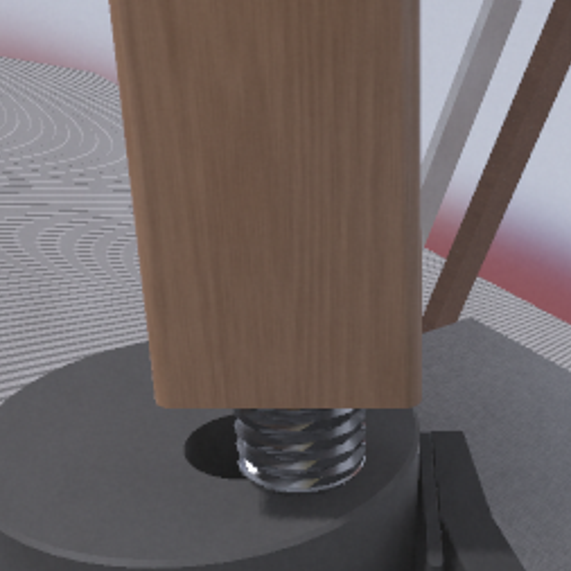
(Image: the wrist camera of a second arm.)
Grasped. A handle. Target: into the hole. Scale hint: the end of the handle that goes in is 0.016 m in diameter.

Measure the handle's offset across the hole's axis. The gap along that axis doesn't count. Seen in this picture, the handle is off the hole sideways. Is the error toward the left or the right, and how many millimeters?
Toward the right, 6.6 mm
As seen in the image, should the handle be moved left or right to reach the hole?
Left
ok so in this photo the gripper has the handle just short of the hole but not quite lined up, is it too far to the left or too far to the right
too far to the right
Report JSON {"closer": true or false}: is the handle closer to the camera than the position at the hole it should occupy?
{"closer": true}
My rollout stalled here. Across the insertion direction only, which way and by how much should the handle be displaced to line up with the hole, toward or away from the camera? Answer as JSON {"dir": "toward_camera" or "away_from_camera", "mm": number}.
{"dir": "away_from_camera", "mm": 6.5}
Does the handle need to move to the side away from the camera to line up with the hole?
Yes
